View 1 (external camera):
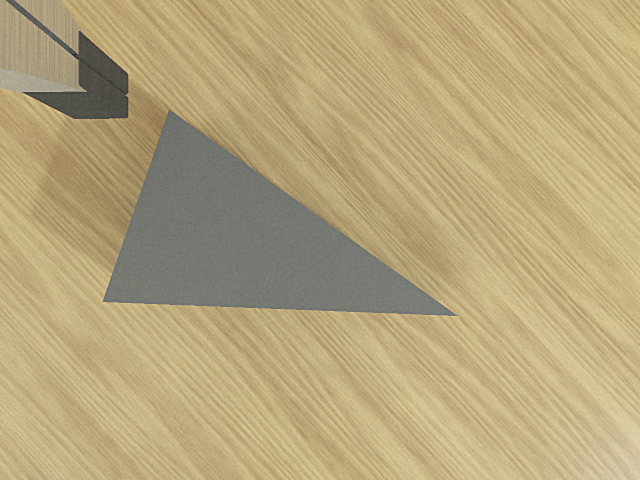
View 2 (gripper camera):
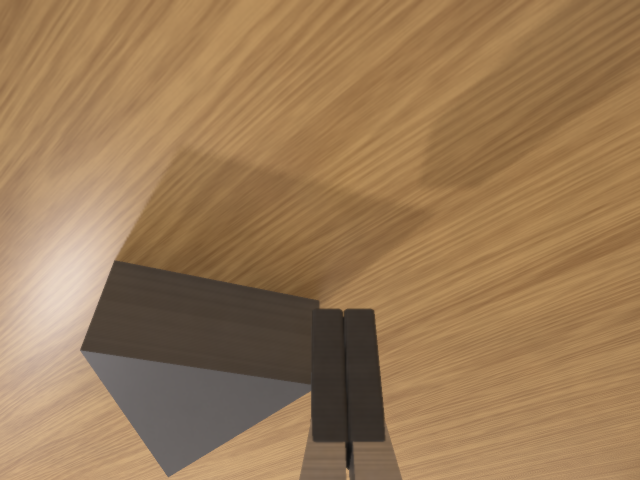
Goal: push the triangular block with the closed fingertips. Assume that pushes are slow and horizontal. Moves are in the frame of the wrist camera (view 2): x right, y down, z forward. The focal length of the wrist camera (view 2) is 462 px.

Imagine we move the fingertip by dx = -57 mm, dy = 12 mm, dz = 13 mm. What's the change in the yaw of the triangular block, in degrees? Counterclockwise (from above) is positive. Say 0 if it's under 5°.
20

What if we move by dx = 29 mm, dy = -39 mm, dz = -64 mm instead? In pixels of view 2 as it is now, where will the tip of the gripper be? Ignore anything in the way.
(568, 133)
